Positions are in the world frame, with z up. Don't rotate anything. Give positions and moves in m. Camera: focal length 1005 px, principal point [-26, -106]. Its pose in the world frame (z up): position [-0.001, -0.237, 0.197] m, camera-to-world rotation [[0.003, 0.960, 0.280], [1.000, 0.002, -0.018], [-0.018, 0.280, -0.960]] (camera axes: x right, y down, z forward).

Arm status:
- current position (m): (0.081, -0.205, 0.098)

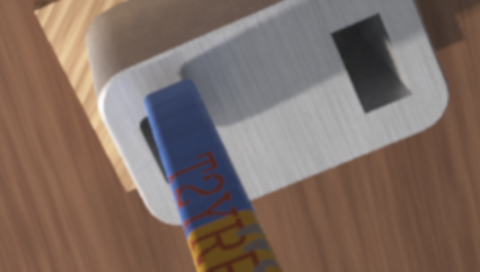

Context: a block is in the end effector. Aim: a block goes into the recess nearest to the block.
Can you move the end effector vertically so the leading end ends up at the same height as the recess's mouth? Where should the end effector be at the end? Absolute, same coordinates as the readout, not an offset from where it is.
(0.081, -0.205, 0.094)

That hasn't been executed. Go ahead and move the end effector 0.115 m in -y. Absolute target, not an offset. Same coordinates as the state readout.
(0.081, -0.320, 0.098)
